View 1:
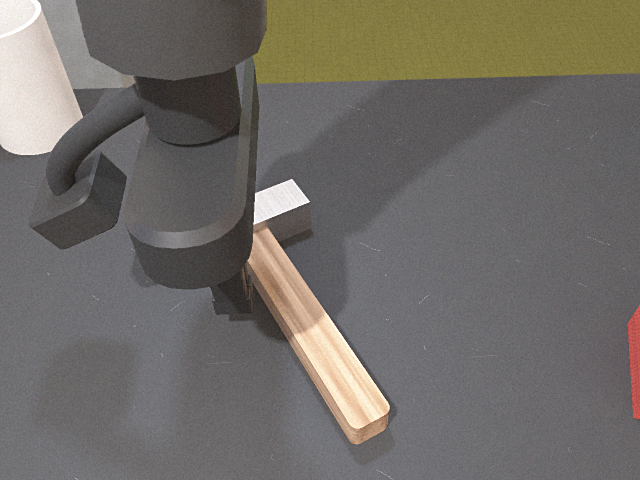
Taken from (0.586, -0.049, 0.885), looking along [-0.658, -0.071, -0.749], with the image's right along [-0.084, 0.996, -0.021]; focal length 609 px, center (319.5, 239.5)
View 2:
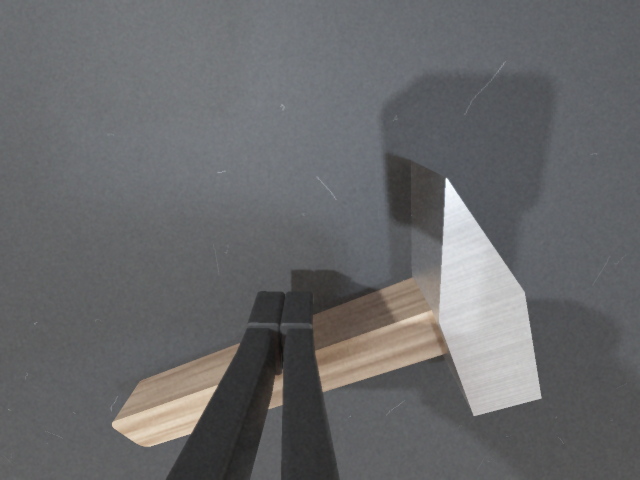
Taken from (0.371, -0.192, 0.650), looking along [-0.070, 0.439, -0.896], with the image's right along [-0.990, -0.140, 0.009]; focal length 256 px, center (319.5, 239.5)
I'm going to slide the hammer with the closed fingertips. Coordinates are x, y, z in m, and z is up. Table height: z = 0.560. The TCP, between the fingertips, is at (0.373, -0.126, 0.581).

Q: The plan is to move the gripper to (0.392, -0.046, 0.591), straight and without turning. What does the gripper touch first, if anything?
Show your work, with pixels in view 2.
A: Path of the gripper's tip: (286, 316) to (228, 462)
Height above the table: 0.021 m to 0.031 m
Nothing is in the way.
Answer: Nothing
